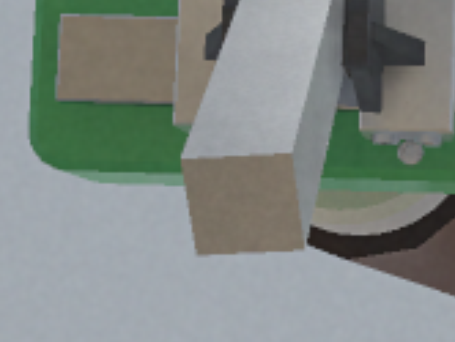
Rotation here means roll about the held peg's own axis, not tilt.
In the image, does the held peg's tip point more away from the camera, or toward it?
Toward
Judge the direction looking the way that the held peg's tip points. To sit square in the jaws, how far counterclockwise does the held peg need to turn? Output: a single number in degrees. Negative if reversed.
+5.2
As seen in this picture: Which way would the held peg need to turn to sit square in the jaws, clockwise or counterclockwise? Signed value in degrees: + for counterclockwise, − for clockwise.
-5.2
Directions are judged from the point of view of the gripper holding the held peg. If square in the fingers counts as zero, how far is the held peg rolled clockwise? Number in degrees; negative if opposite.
+5.2
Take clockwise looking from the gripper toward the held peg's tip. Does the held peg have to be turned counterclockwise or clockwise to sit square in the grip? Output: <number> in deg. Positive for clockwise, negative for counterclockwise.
-5.2
